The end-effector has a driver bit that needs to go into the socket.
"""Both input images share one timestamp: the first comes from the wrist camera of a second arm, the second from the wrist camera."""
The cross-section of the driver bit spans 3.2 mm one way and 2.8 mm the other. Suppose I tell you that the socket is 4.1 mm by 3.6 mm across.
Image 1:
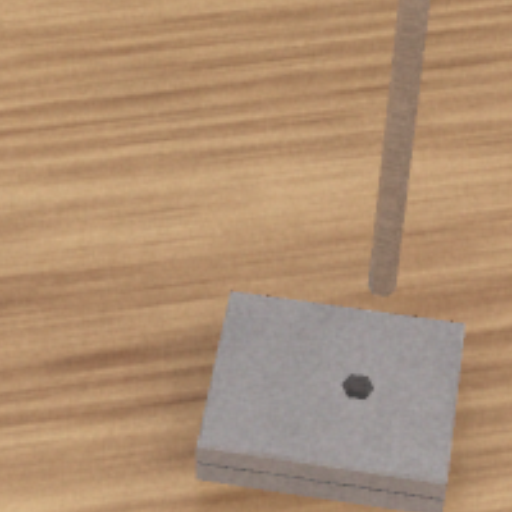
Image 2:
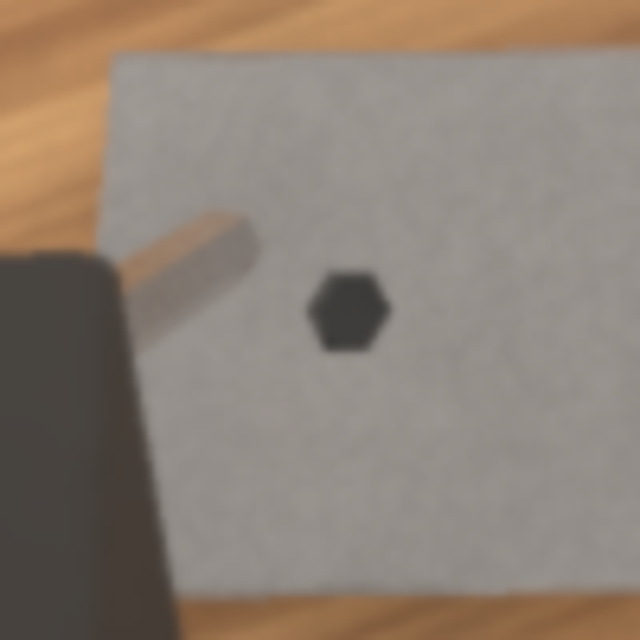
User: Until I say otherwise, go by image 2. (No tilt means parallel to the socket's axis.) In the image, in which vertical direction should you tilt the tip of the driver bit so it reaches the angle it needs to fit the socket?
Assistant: Down
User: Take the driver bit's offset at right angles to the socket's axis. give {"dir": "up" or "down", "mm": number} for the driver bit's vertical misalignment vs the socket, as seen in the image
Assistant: {"dir": "up", "mm": 2}
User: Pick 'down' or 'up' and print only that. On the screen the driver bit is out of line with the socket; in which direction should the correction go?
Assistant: down
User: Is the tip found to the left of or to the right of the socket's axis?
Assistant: left
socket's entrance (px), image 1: (357, 386)
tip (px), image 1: (381, 289)
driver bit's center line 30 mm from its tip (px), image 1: (406, 72)
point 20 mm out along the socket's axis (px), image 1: (367, 283)
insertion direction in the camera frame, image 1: [0.01, 0.67, 0.74]
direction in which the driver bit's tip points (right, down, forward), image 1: [-0.02, 0.78, 0.62]
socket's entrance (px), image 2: (348, 310)
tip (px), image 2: (224, 247)
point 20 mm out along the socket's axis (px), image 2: (270, 299)
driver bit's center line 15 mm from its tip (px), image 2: (140, 301)
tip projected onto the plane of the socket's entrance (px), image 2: (315, 266)
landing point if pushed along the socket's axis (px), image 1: (369, 402)
